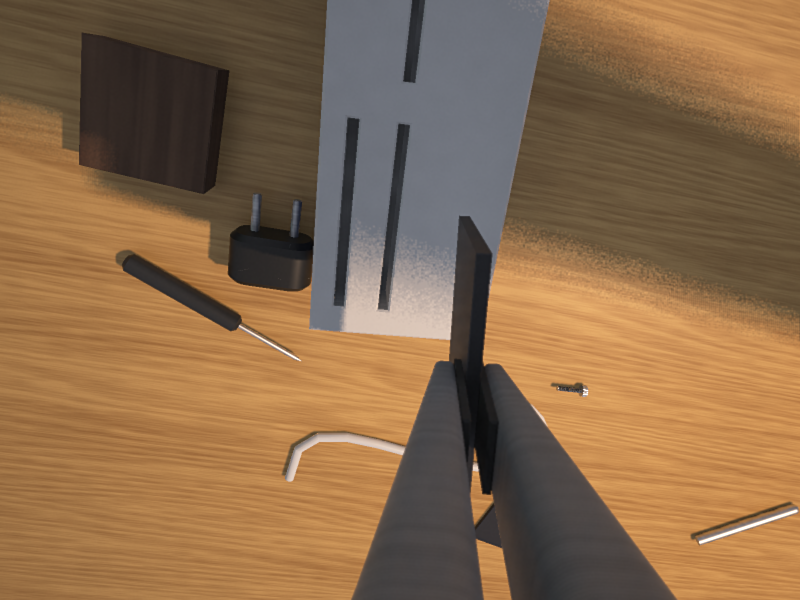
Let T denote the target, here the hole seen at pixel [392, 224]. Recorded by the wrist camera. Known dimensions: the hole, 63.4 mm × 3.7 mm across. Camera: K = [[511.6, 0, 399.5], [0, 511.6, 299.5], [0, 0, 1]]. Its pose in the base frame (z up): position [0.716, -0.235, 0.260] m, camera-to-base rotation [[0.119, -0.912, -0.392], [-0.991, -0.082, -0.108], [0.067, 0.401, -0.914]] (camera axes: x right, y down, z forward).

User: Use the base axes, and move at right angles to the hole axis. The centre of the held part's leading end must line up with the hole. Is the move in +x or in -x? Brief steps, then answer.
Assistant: Move right ≈ -9.1 mm, along [0.40, -0.92, 0.00]
Move away from the camera ≈ -22.3 mm, along [-0.92, -0.40, 0.00]
x: -9.1 × 0.4 + -22.3 × -0.92 = 16.9 mm
Final answer: +x
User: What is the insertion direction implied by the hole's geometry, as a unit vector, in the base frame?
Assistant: [0.00, 0.00, -1.00]
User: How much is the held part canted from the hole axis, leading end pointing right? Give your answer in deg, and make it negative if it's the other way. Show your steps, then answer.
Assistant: Leading end at (455, 329)
10 mm back along its center line: (458, 343)
If it were straight, that would be at (462, 347)
The difference has a component of 3.0 px left
At about 3.91 px/mm, that's 3.0 / 3.91 = 0.8 mm
Its tail end leans asin(0.8 / 10) = 5° that way, so its leading end points right
Final answer: +5
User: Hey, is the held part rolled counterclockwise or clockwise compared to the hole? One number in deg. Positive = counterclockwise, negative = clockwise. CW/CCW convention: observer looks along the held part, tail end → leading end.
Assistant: +5
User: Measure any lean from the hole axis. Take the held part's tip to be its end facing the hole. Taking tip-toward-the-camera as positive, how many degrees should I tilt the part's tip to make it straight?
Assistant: 8 degrees
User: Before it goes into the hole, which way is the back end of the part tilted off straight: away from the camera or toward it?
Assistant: The back end is tilted 8° toward the camera.
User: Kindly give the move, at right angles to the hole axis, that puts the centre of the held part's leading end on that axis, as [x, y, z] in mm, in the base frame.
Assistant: [16.8, 17.2, 0.0]
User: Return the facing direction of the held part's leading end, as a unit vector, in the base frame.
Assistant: [-0.10, -0.13, -0.99]
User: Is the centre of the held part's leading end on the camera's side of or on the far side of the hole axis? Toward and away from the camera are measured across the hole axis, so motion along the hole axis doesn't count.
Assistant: far side
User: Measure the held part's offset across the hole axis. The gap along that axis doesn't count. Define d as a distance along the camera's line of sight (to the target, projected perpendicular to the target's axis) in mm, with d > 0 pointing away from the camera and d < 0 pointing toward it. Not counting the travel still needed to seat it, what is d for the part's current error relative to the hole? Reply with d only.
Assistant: 22.3
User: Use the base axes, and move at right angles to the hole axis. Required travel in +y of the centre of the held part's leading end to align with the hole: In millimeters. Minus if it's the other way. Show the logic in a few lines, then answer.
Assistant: Move right ≈ -9.1 mm, along [0.40, -0.92, 0.00]
Move away from the camera ≈ -22.3 mm, along [-0.92, -0.40, 0.00]
y: -9.1 × -0.92 + -22.3 × -0.4 = 17.3 mm
Final answer: +17.3
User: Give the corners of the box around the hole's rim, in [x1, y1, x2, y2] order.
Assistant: [377, 123, 410, 310]
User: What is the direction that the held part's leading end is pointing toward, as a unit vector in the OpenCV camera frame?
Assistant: [0.05, -0.29, 0.96]
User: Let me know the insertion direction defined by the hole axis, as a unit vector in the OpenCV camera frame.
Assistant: [-0.07, -0.40, 0.91]
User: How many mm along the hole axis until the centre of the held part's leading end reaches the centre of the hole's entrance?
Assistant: 41.5 mm
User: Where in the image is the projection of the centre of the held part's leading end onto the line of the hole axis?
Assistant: (401, 266)
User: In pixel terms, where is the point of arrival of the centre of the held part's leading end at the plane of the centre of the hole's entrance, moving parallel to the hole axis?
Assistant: (436, 275)
